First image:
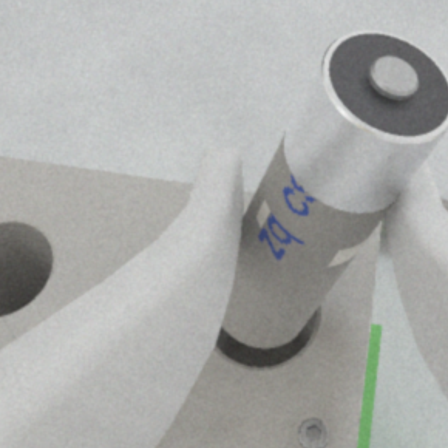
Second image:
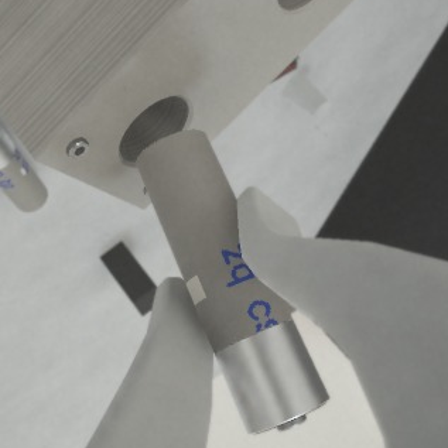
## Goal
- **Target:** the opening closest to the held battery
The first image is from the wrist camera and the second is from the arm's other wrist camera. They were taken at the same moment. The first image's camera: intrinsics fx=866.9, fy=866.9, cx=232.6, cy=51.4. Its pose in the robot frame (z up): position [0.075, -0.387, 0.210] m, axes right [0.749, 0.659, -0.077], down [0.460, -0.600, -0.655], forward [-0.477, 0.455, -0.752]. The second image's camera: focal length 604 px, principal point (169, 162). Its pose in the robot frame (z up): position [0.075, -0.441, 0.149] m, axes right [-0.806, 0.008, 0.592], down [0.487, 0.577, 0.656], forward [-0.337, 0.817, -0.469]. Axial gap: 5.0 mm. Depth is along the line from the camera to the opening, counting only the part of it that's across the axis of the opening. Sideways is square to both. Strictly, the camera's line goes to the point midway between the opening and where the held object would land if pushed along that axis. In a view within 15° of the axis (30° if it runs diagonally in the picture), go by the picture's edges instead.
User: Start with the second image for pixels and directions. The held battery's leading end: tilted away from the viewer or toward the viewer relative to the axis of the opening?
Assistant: Toward
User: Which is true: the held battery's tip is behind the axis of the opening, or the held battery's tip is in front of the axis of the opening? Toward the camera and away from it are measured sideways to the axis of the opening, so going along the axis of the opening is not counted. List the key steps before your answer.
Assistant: The second image: leading end at (170, 148), opening at (157, 132)
The first image: leading end at (258, 299), opening at (260, 310)
Let g be the gap along the axis, d the offset away from the second image's camera, and s the offset to the right in the second image
s ≈ -0.2 mm
In the second image it looks 4.0 mm out along the axis: 0.86 g + 0.51 d = 4.0
In the first image it looks 1.4 mm out along the axis: 0.42 g + 0.84 d + 0.36 s = 1.4
Solving: g = 5.1 mm, d = -0.8 mm
Final answer: In front
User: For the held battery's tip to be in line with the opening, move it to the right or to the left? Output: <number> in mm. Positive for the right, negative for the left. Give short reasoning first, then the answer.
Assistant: Leading end at (170, 148), opening at (157, 132)
Gap along the axis ≈ 5.0 mm
Pushed straight in, it lands at (155, 132)
Its miss has a component of 1.0 px to the left
Scale that way ≈ 5.22 px/mm
Offset = 1.0 / 5.22 = 0.2 mm
Final answer: 0.2
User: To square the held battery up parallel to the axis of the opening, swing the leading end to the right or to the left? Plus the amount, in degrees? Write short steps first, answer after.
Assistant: Leading end at (170, 148)
50 mm back along its center line: (289, 417)
If it were straight, that would be at (370, 366)
The difference has a component of 97.3 px to the left
At about 6.52 px/mm, that's 97.3 / 6.52 = 14.9 mm
Its tail end leans asin(14.9 / 50) = 17° that way, so its leading end points to the right
Final answer: 17° left
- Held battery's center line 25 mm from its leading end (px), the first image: (313, 209)
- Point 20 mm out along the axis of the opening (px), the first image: (252, 243)
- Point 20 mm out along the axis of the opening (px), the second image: (223, 204)
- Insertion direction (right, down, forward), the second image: [-0.59, -0.66, 0.47]
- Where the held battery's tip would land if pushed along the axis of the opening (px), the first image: (260, 314)
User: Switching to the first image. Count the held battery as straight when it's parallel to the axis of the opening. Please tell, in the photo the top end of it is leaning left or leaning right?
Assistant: right
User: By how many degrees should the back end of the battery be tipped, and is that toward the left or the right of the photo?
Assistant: 18°, toward the left.
